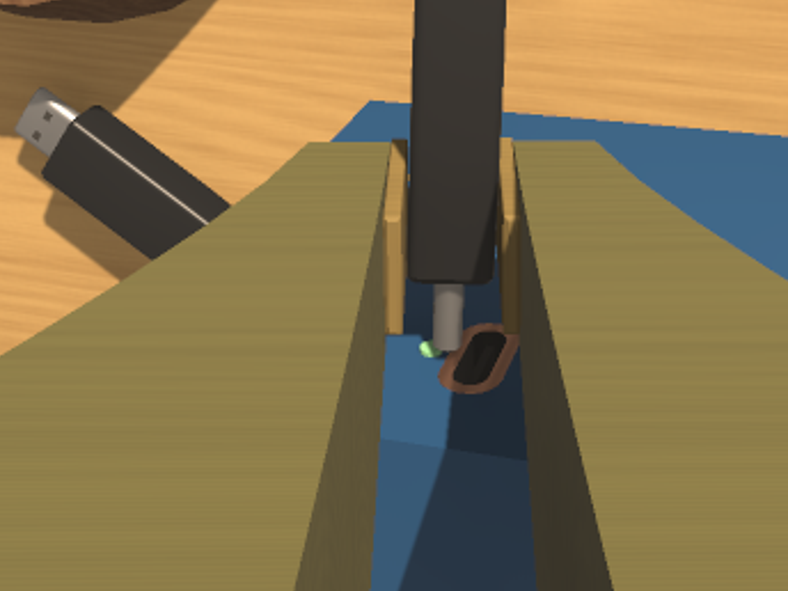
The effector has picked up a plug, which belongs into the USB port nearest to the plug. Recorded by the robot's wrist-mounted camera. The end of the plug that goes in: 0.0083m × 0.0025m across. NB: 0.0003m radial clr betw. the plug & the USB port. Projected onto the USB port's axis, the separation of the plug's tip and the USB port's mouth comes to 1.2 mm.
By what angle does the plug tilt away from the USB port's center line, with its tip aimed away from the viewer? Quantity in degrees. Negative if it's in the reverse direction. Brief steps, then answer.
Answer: If it were straight, the plug would be seen about 60° from end-on
It's seen about 60° from end-on
Its tail end leans 60 - 60 = 0°
So: 0
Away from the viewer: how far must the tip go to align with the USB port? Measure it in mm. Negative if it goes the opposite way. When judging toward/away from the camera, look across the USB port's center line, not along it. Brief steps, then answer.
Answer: Tip at x=447, y=328, USB port at x=480, y=357
Gap along the axis ≈ 1.2 mm
Pushed straight in, it lands at x=447, y=340
Its miss has a component of 17.5 px away from the viewer
Scale that way ≈ 6.13 px/mm
Offset = 17.5 / 6.13 = 2.9 mm
So: -2.9
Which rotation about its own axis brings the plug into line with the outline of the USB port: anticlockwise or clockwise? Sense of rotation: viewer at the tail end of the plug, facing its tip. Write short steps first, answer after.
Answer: Across its tip, its midline runs from x=432, y=328 to x=461, y=329
Matched to the USB port, that would run from x=433, y=326 to x=460, y=331
So it's rolled about 17° anticlockwise
So: Clockwise
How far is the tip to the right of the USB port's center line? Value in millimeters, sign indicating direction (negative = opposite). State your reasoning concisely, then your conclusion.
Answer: Tip at x=447, y=328, USB port at x=480, y=357
Gap along the axis ≈ 1.2 mm
Pushed straight in, it lands at x=447, y=340
Its miss has a component of 32.2 px to the left
Scale that way ≈ 11.55 px/mm
Offset = 32.2 / 11.55 = 2.8 mm
So: -2.8
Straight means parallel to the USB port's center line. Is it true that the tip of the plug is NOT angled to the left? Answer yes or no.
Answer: no
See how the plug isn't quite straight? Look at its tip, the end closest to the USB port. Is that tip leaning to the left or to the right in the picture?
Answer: Left
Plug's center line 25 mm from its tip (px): x=457, y=58
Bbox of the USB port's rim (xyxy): [452, 330, 506, 385]
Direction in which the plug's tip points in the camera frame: [-0.04, 0.96, 0.28]
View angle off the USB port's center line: 59°
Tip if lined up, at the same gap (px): x=479, y=345
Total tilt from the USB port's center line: 4°
